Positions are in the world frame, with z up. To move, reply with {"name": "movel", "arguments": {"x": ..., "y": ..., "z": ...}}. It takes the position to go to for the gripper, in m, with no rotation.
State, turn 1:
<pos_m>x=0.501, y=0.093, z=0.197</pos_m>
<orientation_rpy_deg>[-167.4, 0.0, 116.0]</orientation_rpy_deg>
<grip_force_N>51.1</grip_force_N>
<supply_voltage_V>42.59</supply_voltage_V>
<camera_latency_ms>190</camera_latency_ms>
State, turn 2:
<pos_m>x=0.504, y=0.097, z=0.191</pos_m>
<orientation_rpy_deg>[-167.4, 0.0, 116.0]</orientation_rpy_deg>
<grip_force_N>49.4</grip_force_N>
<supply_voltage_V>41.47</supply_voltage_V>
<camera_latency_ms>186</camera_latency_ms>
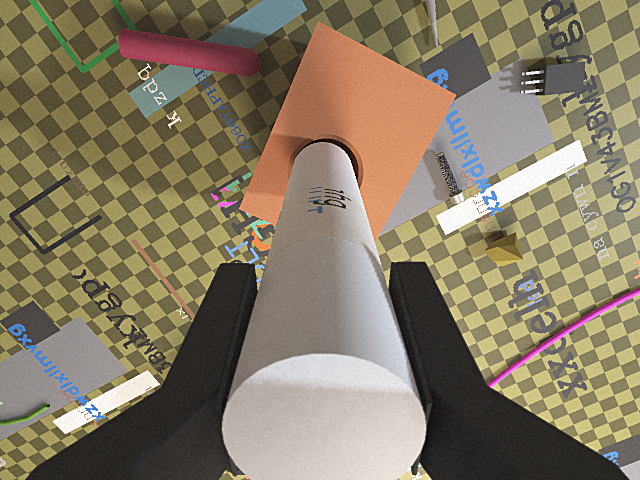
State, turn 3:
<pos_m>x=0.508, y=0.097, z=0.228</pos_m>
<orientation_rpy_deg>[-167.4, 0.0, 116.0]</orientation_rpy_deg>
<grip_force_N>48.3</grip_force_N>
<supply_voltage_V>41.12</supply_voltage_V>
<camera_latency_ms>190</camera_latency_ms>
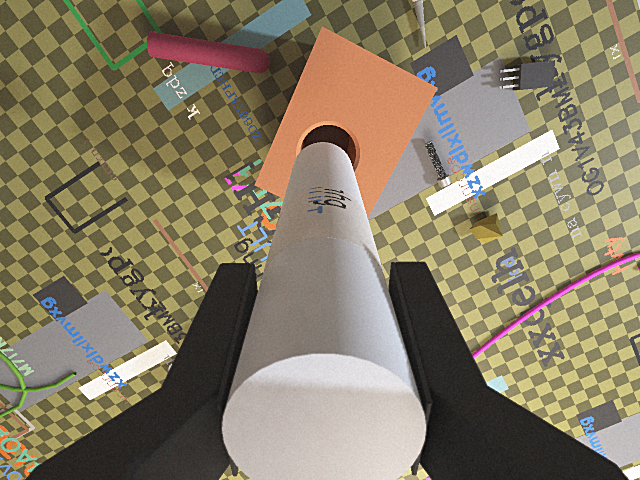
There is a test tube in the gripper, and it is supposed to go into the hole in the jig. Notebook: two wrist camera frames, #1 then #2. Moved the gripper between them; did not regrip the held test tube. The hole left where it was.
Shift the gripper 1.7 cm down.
{"name": "movel", "arguments": {"x": 0.508, "y": 0.097, "z": 0.211}}

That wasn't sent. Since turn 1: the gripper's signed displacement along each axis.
x=0.007, y=0.004, z=0.031
